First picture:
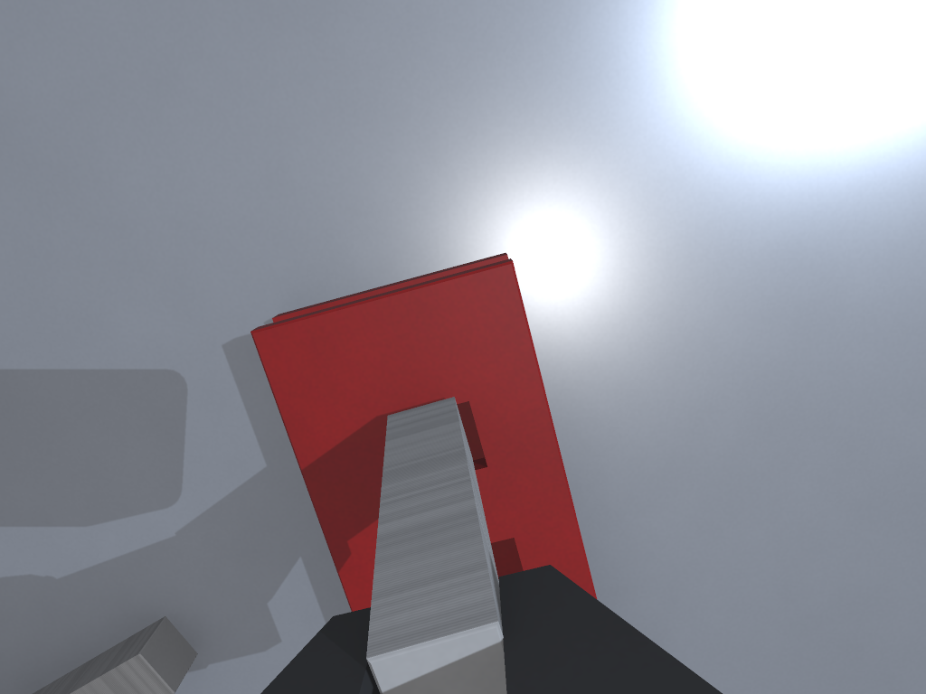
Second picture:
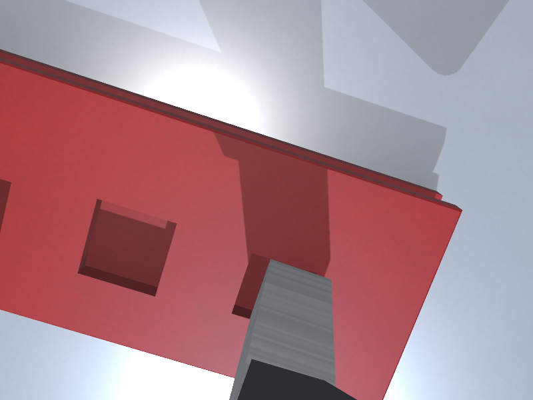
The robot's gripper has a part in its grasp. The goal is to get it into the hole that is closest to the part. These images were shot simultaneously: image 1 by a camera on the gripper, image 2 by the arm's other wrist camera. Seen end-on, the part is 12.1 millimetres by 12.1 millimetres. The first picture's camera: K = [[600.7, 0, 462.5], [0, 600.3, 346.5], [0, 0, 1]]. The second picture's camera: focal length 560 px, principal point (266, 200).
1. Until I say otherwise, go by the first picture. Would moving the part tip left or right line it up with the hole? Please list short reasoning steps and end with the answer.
Tip at (430, 435), hole at (443, 443)
Gap along the axis ≈ 2.4 mm
Pushed straight in, it lands at (431, 430)
Its miss has a component of 13.4 px left
Scale that way ≈ 5.5 px/mm
Offset = 13.4 / 5.5 = 2.4 mm
Answer: right
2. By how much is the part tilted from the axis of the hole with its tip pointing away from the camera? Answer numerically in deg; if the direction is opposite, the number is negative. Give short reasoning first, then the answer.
Tip at (430, 435)
50 mm back along its center line: (447, 653)
If it were straight, that would be at (403, 631)
The difference has a component of 19.7 px away from the camera
At about 8.79 px/mm, that's 19.7 / 8.79 = 2.2 mm
Its rear end leans asin(2.2 / 50) = 3° that way, so its tip points toward the camera
Answer: -3
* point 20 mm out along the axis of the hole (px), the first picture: (439, 495)
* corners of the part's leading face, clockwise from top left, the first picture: (387, 414), (454, 396), (471, 455), (407, 473)
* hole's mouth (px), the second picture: (273, 293)
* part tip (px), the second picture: (290, 296)
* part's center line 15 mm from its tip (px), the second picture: (286, 335)
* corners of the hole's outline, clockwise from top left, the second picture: (251, 252), (316, 273), (294, 332), (231, 313)
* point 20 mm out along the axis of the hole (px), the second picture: (274, 342)
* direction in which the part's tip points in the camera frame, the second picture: [0.09, -0.27, 0.96]
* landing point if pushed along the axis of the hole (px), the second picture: (290, 291)
